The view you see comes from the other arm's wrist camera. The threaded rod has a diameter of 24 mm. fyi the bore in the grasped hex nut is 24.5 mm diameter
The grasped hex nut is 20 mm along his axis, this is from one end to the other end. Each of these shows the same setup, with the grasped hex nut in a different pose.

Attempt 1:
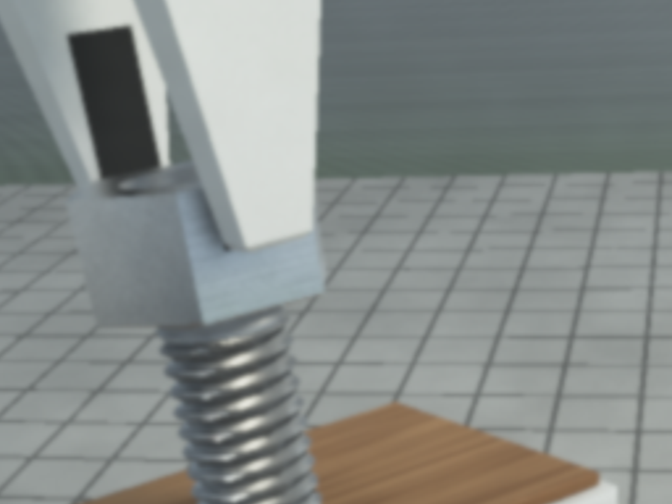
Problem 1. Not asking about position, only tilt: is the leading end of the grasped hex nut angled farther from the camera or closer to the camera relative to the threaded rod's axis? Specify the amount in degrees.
0°

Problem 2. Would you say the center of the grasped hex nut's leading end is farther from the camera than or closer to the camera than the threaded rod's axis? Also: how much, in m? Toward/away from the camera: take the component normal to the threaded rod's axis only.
0.0000 m

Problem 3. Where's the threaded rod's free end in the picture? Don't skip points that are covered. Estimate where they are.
(220, 316)

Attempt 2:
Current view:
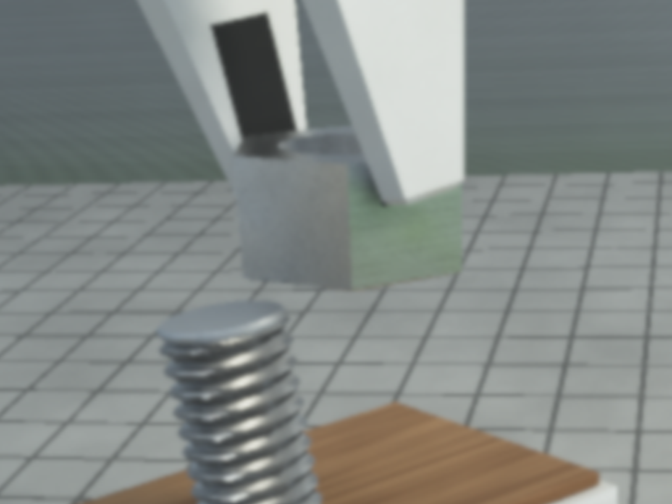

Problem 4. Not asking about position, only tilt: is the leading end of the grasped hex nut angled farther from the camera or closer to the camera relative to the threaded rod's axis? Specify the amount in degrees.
Farther, 3°

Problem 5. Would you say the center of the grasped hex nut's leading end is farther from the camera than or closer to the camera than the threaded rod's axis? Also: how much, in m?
Farther, 0.0110 m

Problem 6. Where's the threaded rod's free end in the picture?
(220, 316)

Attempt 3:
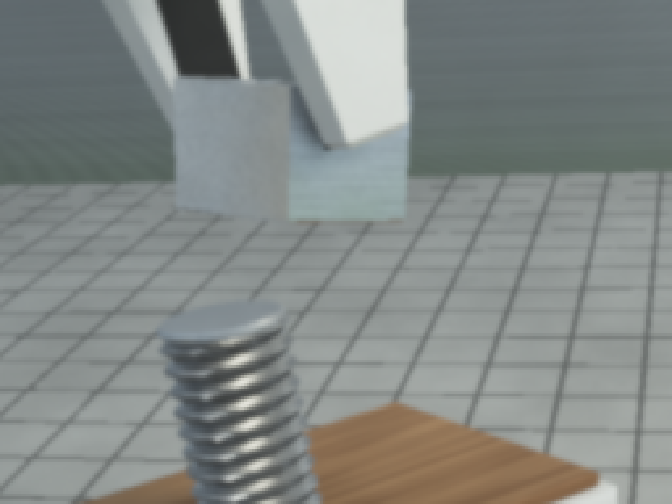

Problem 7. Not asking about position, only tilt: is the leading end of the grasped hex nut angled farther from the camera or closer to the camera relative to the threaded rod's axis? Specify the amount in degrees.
Closer, 2°

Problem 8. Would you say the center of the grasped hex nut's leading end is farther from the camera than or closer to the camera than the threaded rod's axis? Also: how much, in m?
Farther, 0.0074 m

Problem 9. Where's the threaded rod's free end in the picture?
(220, 316)

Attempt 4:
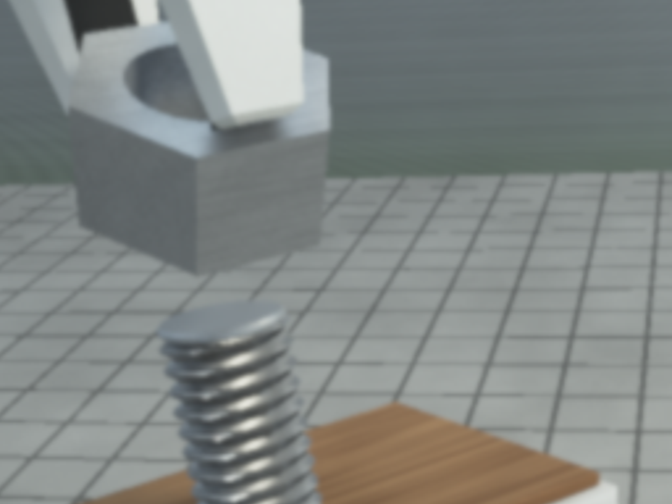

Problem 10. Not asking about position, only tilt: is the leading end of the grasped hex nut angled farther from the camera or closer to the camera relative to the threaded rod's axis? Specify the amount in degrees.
Farther, 25°

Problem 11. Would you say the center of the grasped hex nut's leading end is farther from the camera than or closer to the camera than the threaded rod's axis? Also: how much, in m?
Closer, 0.0028 m

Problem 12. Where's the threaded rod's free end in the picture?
(220, 316)

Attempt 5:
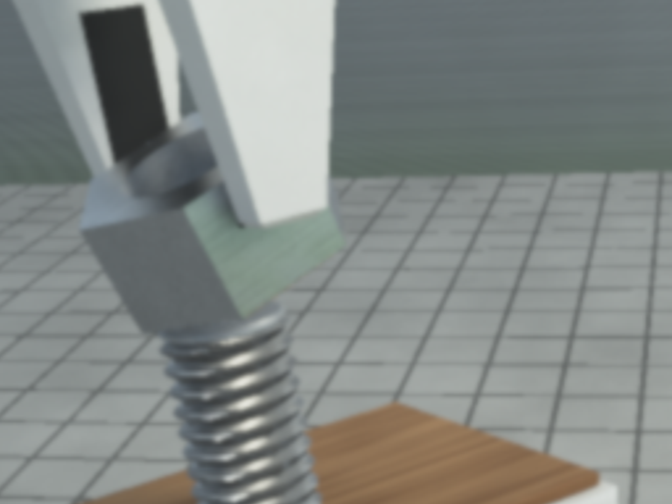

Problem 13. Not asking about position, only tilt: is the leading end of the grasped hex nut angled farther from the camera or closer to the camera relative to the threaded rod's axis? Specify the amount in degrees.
Farther, 12°

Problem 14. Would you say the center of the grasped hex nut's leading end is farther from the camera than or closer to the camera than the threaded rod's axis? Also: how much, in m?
Farther, 0.0034 m

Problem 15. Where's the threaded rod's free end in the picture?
(220, 316)

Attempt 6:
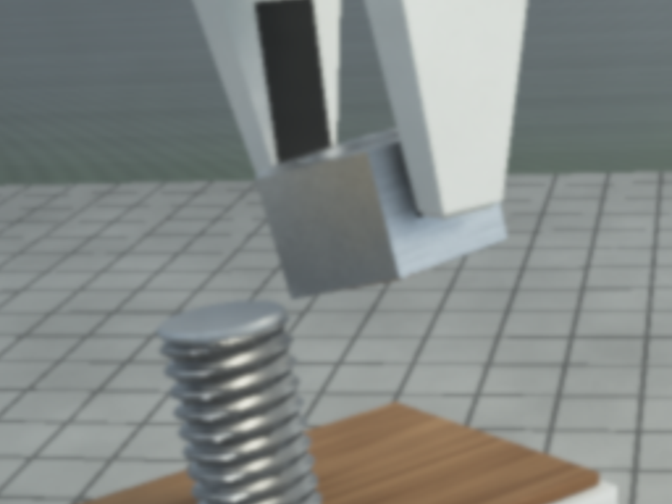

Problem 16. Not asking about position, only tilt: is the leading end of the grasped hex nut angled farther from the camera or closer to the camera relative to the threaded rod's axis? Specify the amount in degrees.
Closer, 3°

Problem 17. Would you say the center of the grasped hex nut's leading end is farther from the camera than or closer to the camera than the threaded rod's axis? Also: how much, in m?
Farther, 0.0047 m

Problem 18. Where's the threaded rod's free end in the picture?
(220, 316)
